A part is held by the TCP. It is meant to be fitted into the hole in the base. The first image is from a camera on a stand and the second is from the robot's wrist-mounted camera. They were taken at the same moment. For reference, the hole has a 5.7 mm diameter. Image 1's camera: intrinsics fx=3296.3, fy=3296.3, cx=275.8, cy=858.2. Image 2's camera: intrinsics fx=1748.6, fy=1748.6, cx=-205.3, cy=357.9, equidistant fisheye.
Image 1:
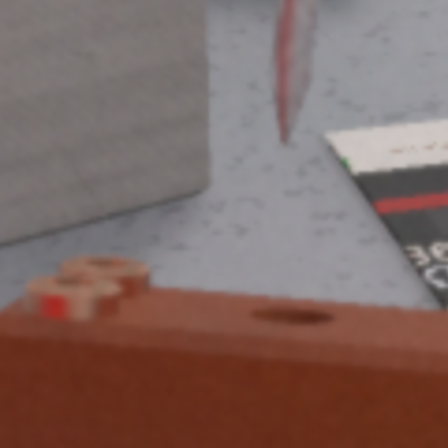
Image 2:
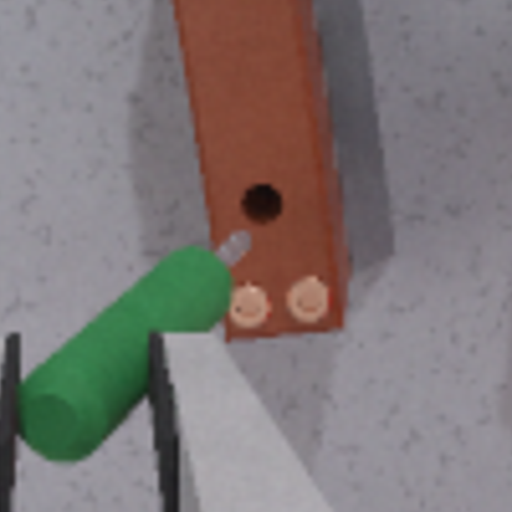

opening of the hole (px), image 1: (291, 316)
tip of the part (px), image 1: (284, 144)
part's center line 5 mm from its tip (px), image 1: (291, 66)
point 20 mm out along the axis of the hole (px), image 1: (307, 5)
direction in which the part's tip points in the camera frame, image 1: [-0.10, 0.98, 0.16]
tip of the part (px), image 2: (250, 233)
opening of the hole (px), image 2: (262, 203)
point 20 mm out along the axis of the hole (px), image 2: (250, 240)
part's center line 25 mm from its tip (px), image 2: (194, 287)
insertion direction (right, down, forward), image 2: [0.32, -0.31, 0.89]
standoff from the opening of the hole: 11 mm
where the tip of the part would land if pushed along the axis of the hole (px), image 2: (256, 213)
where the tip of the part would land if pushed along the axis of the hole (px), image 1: (276, 312)

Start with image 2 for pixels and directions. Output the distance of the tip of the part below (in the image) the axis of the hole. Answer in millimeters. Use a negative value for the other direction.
+1

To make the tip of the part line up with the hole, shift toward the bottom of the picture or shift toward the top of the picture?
up

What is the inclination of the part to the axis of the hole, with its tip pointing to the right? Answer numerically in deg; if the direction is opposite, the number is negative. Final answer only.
+11

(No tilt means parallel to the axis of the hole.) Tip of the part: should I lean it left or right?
Left.

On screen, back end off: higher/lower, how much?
Lower, 2°

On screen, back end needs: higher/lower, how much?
Higher, 2°

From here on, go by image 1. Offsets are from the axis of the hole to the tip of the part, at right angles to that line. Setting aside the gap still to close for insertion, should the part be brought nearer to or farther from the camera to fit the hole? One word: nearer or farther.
nearer
